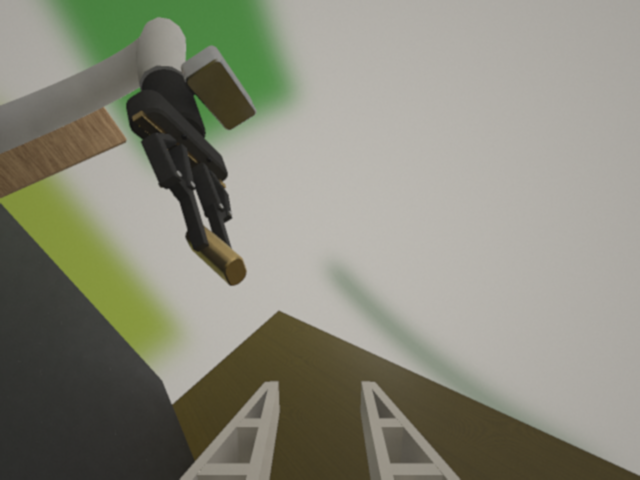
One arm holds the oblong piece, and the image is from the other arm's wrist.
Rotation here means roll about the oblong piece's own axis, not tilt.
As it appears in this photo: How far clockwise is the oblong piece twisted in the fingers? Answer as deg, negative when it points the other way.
25

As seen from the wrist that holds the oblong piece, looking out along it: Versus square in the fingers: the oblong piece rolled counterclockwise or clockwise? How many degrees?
counterclockwise, 25 degrees

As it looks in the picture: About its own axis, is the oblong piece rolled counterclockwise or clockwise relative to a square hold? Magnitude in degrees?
clockwise, 25 degrees

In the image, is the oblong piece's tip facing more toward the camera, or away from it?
toward

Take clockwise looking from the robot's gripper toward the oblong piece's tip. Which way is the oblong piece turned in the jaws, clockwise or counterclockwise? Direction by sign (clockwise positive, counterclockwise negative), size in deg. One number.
-25
